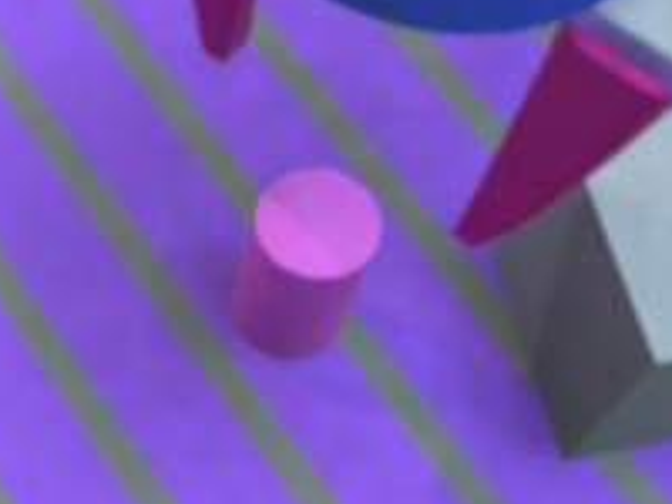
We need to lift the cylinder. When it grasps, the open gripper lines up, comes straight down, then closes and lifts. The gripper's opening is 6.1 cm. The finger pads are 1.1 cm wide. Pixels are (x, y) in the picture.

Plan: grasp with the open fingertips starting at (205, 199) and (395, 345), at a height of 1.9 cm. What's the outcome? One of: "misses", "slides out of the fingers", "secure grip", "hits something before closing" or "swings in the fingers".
secure grip
